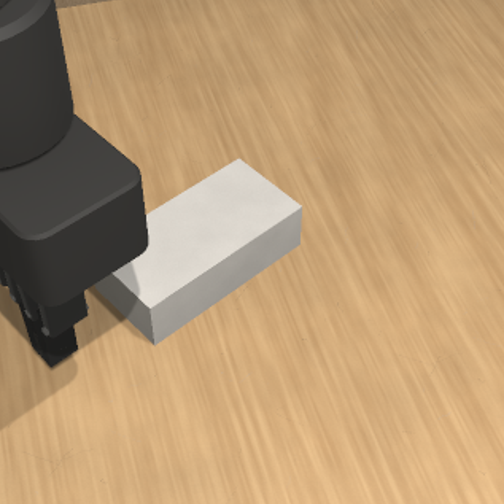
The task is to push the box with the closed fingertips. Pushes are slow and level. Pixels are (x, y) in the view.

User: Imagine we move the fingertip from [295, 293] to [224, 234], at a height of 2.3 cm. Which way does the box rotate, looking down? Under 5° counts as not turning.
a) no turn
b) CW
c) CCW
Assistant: c
